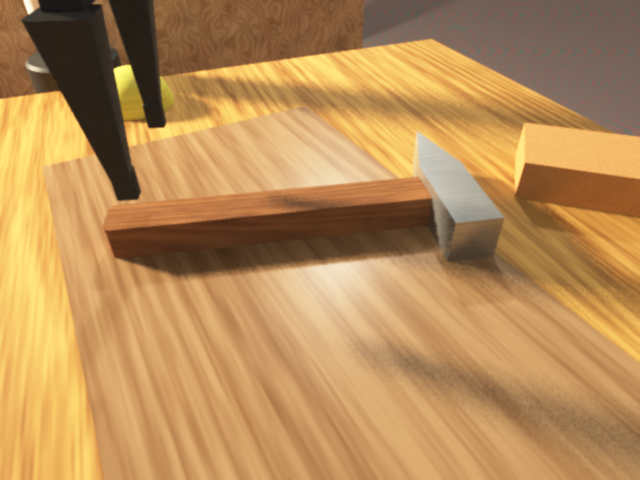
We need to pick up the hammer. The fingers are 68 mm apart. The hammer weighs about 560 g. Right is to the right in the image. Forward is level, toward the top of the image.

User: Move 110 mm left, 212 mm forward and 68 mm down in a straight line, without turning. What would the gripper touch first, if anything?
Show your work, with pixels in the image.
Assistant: Path of the gripper's tip: (145, 156) to (110, 111)
Height above the table: 56 mm to -11 mm
After 154 mm, a finger hits the dome at (125, 101).
Answer: The dome
